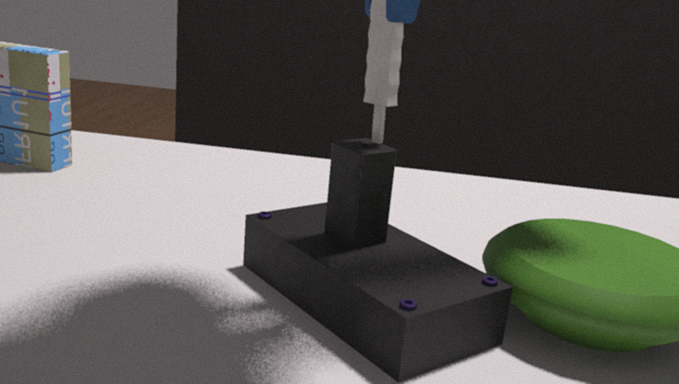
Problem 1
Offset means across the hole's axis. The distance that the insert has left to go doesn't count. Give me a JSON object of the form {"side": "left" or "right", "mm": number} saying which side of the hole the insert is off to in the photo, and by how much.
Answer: {"side": "right", "mm": 4.5}

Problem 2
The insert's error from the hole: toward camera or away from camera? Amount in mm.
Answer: Away from camera, 3.6 mm.

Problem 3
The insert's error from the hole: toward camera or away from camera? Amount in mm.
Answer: Away from camera, 3.6 mm.

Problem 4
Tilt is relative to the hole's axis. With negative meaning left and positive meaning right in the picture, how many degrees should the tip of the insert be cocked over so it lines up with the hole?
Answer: -1.5°

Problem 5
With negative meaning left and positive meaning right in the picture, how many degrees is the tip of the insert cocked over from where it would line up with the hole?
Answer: 1.5°
